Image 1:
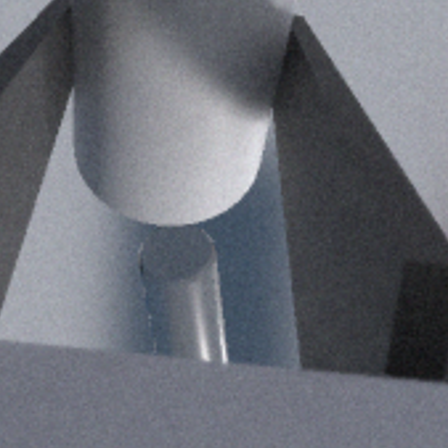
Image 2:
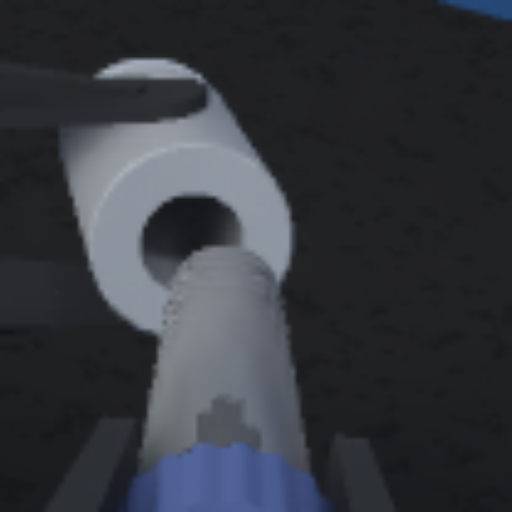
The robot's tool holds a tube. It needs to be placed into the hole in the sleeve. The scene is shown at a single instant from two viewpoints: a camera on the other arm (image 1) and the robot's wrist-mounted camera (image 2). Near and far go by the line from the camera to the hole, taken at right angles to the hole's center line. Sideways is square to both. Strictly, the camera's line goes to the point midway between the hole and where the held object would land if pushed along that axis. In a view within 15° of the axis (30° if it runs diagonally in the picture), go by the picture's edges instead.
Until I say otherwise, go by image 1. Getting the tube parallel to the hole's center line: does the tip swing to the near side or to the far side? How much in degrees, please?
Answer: near side, 8°
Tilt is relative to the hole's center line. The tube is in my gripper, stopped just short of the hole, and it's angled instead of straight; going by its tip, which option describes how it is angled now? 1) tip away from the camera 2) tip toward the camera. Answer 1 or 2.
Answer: 1
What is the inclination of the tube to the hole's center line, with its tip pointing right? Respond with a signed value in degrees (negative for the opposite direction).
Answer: -10
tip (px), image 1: [176, 250]
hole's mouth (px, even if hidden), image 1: [167, 143]
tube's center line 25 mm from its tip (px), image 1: [190, 345]
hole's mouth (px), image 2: [192, 244]
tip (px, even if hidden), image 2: [224, 299]
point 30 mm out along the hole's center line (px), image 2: [233, 335]
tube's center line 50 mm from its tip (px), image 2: [224, 428]
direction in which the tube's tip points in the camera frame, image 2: [-0.05, -0.22, 0.97]
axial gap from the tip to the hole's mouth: 27.1 mm
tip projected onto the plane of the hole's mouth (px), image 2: [189, 221]
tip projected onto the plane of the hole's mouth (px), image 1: [189, 146]
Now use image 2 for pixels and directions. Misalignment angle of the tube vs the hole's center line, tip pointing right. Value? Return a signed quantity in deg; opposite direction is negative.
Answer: +5
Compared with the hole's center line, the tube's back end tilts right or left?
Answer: left
